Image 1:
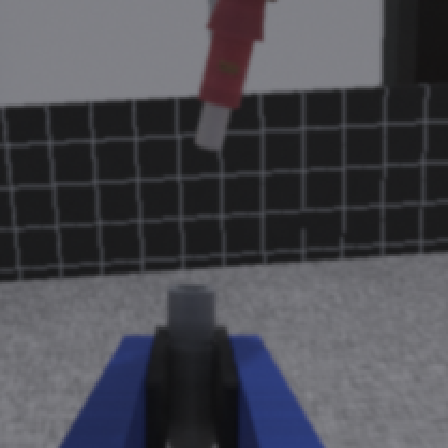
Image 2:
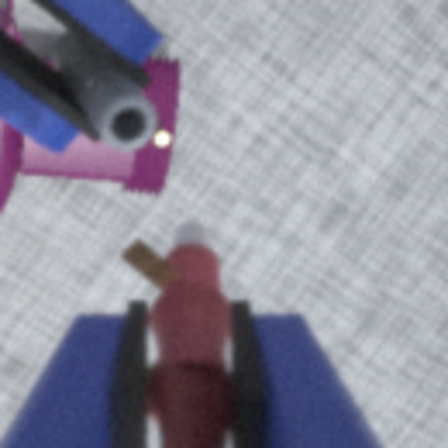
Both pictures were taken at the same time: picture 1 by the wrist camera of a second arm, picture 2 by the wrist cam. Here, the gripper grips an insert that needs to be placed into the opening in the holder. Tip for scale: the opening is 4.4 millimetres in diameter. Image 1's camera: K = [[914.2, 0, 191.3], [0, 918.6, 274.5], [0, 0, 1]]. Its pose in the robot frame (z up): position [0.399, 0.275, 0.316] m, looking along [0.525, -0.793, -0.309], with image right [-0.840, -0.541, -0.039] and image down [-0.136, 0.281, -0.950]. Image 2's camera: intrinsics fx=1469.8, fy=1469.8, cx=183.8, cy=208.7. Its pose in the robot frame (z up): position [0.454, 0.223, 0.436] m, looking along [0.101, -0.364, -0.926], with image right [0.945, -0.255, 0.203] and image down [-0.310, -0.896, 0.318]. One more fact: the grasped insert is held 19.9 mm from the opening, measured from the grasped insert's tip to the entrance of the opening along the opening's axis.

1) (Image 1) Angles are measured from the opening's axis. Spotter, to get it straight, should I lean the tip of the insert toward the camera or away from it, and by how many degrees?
Toward the camera, 13°
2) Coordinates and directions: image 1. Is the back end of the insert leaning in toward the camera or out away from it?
toward
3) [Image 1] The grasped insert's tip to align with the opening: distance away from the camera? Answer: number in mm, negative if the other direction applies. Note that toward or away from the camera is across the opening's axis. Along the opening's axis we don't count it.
-3.7
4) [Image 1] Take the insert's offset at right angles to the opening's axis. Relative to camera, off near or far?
Far
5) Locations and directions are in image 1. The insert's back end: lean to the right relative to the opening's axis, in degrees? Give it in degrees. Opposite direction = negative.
13
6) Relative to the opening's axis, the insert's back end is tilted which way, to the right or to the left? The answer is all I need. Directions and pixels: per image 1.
Right
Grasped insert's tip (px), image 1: (208, 146)
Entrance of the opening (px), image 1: (191, 287)
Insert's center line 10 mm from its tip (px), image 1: (224, 77)
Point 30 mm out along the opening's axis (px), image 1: (191, 72)
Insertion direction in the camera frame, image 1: [0.00, 0.99, 0.13]
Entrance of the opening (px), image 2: (129, 124)
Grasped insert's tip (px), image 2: (191, 236)
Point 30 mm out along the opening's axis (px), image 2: (213, 247)
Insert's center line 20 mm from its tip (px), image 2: (191, 342)
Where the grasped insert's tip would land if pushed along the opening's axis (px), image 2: (138, 157)
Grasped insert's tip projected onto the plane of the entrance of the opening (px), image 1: (207, 283)
